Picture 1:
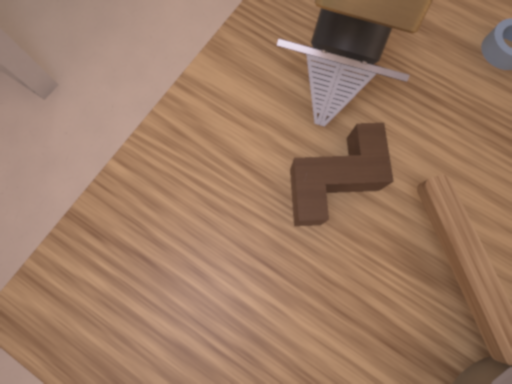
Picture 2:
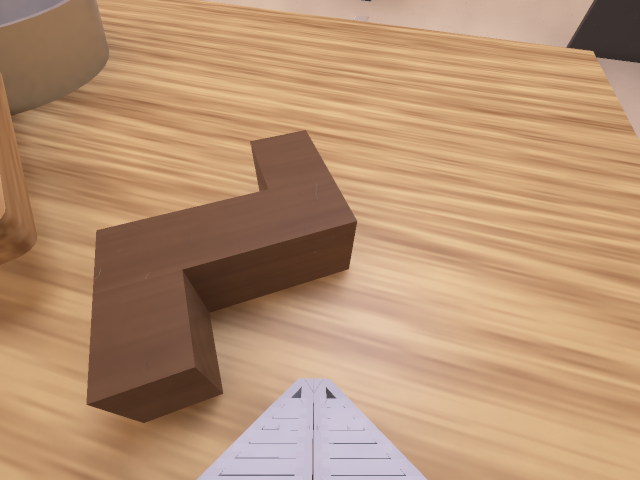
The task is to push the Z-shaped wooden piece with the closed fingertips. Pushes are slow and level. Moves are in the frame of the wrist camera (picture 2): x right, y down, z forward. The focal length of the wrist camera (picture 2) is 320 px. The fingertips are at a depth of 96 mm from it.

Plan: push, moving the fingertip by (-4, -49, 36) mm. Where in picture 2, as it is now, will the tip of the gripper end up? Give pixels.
(307, 226)

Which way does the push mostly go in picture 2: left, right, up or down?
up

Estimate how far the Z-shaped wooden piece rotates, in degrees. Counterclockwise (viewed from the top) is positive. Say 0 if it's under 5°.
16

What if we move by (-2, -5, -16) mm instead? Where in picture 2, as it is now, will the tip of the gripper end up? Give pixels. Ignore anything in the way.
(304, 394)

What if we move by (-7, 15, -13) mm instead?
(284, 466)

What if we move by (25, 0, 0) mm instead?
(397, 385)
